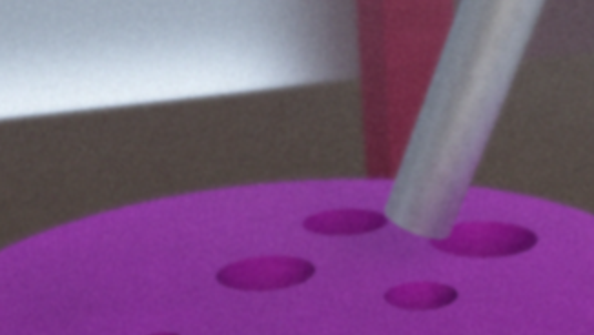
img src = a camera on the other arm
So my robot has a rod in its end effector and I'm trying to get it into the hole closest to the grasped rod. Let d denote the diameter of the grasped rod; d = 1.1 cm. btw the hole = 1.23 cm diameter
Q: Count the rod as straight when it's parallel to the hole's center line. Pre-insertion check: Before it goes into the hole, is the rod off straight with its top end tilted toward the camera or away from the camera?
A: Its top end is tilted 3° toward the camera.

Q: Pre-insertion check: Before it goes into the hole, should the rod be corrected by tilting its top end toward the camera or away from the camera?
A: Its top end should be tilted 3° away from the camera.

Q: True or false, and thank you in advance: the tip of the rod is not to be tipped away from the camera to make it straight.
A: True

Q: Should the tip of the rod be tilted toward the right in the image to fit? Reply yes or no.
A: yes

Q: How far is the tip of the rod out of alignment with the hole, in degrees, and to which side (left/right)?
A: 22 degrees, left
